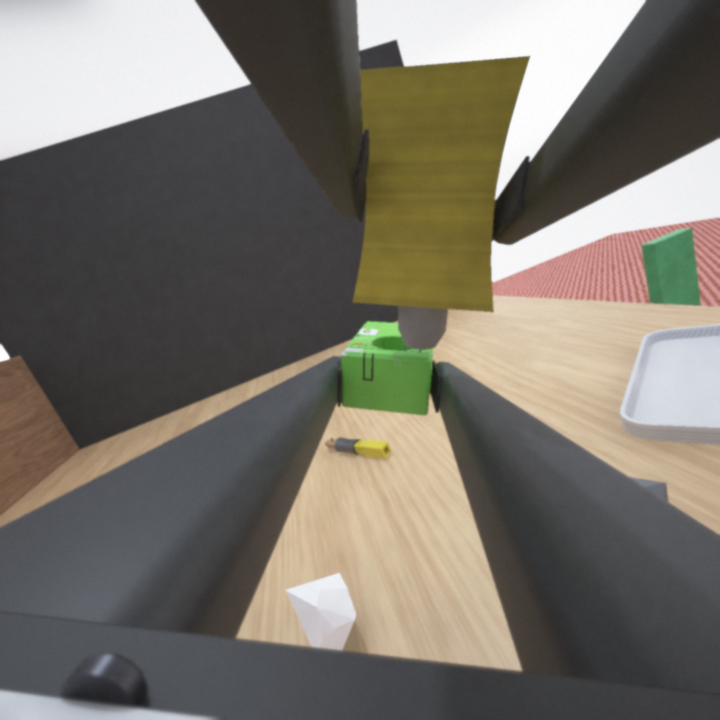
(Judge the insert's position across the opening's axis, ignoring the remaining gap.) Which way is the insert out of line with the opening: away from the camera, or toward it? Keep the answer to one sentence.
It is out of line toward the camera.
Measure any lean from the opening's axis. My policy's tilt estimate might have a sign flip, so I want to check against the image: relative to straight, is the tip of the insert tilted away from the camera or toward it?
The tip is tilted away from the camera.
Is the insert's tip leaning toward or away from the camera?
It's leaning away from the camera.
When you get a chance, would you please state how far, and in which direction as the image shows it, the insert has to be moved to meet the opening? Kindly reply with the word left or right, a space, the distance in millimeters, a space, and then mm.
left 8.1 mm
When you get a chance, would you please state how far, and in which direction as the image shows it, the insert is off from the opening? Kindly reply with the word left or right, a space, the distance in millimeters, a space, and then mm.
right 8.1 mm
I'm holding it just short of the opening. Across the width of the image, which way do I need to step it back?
To the left.
